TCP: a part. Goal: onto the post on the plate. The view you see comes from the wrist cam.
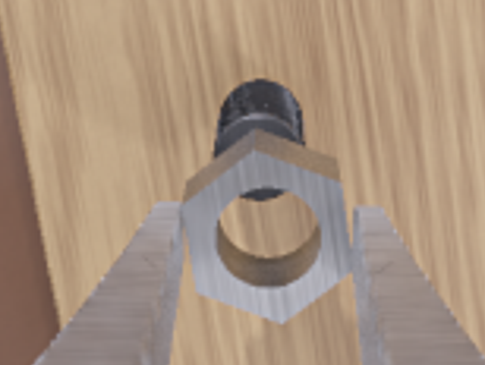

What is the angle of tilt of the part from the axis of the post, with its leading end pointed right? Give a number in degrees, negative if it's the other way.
0
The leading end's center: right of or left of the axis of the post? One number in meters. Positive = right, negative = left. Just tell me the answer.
0.0012
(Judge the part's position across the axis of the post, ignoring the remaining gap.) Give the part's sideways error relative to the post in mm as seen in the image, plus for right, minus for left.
+1.2 mm
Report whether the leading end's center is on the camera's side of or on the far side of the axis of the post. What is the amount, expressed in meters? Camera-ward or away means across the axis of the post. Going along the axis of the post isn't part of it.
far side, 0.0053 m
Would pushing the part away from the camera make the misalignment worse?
Yes
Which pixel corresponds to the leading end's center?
(268, 210)
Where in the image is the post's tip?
(259, 158)
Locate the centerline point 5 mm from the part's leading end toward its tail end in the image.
(268, 226)
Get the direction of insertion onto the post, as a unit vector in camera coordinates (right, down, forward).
[0.00, -0.21, 0.98]
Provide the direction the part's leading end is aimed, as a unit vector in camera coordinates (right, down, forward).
[0.00, -0.21, 0.98]
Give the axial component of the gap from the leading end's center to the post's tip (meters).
0.0011 m
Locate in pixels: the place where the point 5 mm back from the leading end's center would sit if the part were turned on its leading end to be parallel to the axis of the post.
(268, 226)
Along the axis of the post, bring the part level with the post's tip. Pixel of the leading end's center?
(268, 206)
